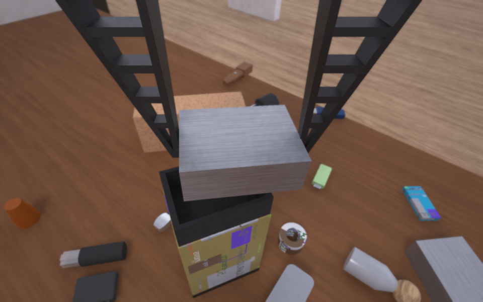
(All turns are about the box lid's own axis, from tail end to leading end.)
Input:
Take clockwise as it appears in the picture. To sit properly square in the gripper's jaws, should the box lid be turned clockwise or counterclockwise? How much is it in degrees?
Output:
Clockwise, 9.1°
